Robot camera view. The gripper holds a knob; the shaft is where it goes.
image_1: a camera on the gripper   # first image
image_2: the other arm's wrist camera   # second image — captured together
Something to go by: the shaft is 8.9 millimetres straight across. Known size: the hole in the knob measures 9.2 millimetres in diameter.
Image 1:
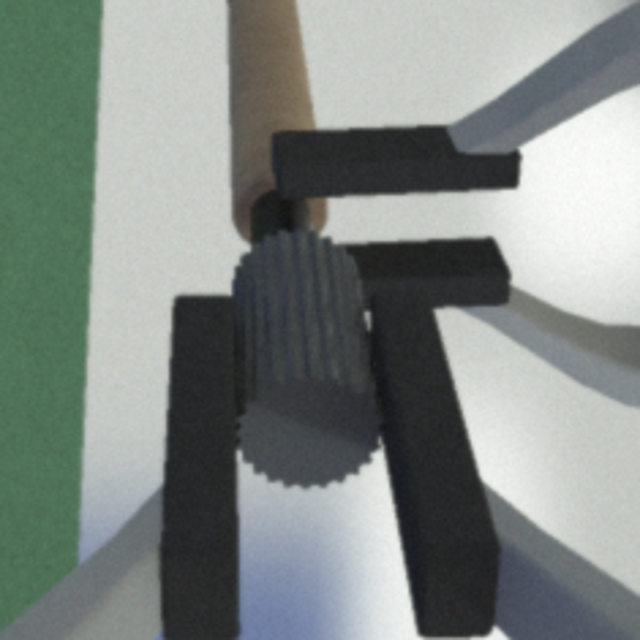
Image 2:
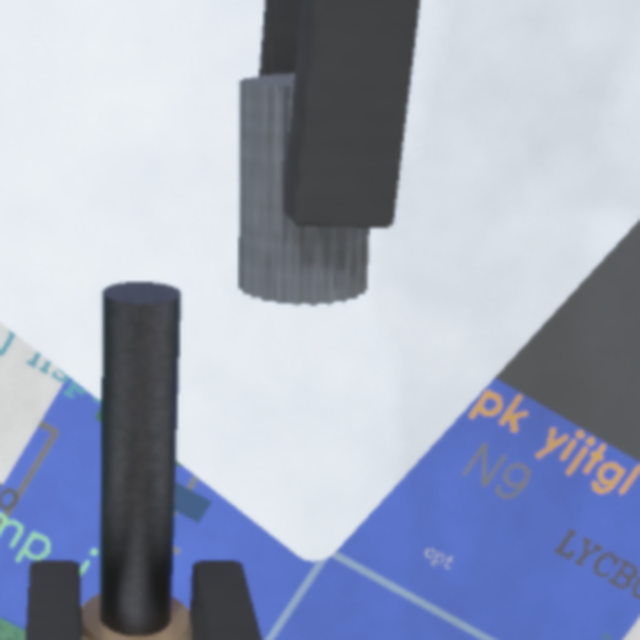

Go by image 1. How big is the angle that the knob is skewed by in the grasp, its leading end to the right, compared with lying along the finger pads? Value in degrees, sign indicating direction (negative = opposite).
0

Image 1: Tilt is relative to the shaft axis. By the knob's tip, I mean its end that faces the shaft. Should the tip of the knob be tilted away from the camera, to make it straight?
Yes

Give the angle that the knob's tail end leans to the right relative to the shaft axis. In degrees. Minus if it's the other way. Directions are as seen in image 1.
0

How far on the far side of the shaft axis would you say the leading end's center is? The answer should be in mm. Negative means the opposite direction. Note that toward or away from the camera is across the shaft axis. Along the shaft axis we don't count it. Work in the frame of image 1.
-18

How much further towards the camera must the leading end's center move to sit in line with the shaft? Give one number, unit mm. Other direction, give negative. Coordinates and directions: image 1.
-18
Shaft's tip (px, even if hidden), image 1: (297, 407)
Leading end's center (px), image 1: (295, 281)
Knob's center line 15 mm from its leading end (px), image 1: (304, 375)
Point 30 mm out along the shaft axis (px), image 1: (316, 625)
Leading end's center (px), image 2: (301, 287)
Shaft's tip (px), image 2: (141, 292)
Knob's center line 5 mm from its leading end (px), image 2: (302, 243)
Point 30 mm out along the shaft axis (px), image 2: (147, 14)
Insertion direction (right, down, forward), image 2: [0.00, 0.96, 0.28]
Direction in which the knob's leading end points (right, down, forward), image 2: [0.04, 0.96, 0.28]
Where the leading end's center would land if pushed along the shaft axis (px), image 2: (301, 290)
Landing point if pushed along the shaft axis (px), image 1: (295, 279)
